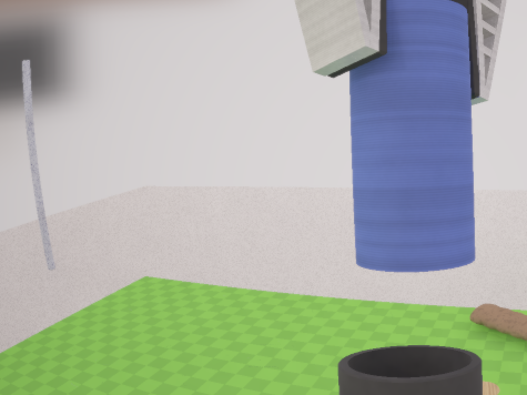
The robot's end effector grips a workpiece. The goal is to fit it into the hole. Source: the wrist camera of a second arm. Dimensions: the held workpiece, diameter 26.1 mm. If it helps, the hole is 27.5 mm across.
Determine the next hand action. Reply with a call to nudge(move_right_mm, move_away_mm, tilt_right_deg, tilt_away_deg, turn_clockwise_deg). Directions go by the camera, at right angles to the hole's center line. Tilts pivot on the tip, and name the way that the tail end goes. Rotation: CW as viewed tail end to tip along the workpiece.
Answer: nudge(-1.9, -0.5, 0, 8, 0)
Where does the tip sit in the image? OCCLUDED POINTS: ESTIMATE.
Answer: (415, 259)
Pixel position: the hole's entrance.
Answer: (409, 360)
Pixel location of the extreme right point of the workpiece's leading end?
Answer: (474, 257)
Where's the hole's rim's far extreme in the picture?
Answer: (409, 346)
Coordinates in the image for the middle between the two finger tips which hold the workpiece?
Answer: (407, 86)
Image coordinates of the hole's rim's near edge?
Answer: (409, 377)
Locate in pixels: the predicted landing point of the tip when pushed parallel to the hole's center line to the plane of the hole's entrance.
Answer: (418, 359)
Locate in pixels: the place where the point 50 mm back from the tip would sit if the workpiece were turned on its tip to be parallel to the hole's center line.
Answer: (409, 40)
